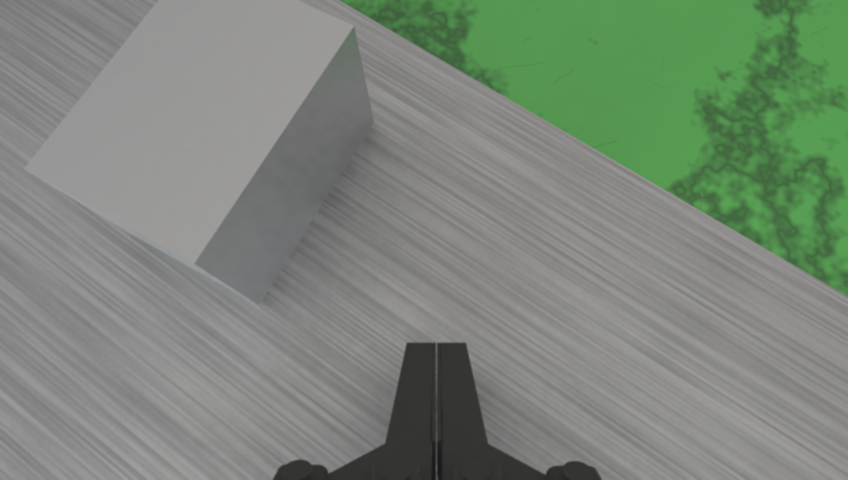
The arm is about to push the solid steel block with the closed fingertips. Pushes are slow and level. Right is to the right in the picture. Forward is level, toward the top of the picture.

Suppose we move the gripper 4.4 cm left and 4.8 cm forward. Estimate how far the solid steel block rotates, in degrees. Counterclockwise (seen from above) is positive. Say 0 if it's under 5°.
0
